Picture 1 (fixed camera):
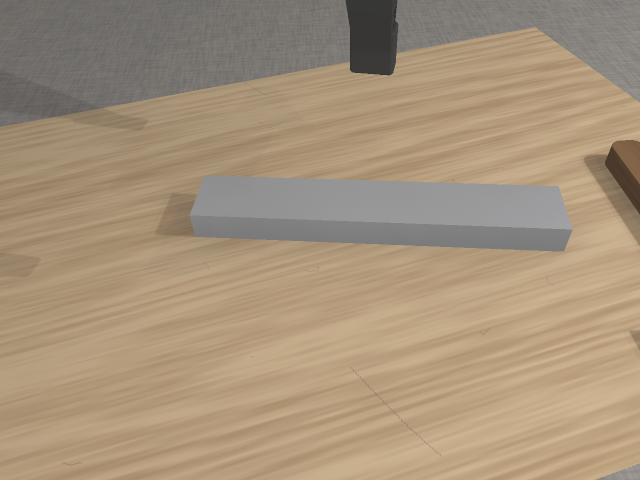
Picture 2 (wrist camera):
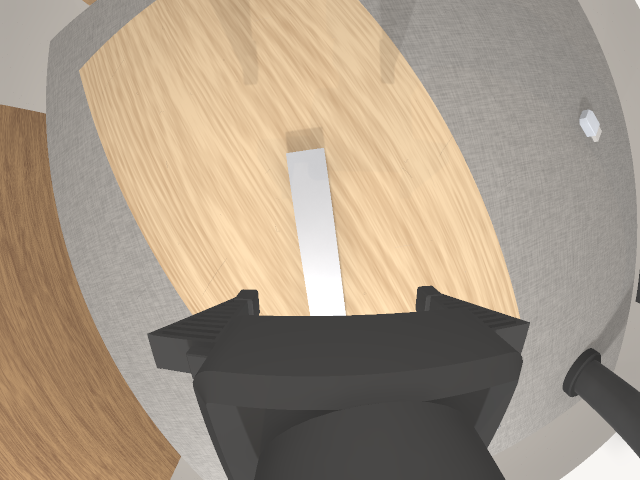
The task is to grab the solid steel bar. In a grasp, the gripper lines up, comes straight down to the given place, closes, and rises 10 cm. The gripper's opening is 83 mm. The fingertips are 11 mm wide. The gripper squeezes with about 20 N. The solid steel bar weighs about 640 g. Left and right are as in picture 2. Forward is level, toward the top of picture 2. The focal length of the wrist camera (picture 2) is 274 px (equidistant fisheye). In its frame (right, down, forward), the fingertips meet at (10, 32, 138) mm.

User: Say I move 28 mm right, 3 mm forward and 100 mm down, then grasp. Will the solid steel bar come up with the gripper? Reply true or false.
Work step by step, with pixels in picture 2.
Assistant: Open fingertips: (315, 254) and (408, 252)
Their height above the table: 5 mm
Way in: a finger hits the solid steel bar at (313, 248).
Answer: false

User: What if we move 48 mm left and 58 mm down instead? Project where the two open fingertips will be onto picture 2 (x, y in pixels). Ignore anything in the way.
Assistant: (213, 269) and (323, 270)

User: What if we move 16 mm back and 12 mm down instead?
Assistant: (265, 319) and (406, 316)

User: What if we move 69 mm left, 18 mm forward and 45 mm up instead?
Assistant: (92, 290) and (269, 302)

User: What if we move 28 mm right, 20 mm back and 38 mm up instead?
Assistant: (312, 379) and (488, 360)
